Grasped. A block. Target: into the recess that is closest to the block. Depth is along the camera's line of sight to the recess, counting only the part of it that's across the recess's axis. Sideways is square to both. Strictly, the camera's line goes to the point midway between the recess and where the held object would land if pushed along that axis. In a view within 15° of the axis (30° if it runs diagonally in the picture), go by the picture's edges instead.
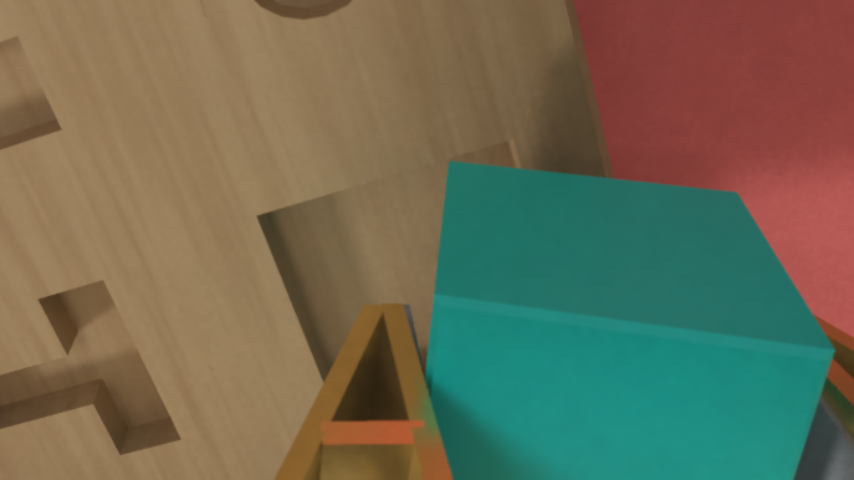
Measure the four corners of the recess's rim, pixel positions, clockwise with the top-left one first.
(256, 215), (513, 139), (571, 355), (336, 415)
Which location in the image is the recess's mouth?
(418, 287)
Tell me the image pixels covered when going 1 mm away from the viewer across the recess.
6.5
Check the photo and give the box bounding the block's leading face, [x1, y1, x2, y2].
[431, 164, 727, 411]
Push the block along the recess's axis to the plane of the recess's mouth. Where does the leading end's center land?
(545, 248)
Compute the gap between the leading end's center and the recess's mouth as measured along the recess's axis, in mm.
10.1 mm
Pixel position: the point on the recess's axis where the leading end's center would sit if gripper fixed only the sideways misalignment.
(427, 332)
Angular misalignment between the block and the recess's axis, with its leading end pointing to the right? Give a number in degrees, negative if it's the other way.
+10
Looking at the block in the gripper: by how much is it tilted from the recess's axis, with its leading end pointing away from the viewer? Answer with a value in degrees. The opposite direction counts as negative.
+4
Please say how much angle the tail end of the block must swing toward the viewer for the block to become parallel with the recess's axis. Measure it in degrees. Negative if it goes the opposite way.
-4
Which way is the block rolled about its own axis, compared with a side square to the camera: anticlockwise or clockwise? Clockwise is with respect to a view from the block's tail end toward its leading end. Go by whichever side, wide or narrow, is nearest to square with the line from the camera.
Clockwise
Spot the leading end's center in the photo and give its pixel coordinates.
(567, 290)
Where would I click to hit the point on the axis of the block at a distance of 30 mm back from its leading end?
(595, 473)
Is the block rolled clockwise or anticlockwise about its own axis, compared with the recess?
Clockwise
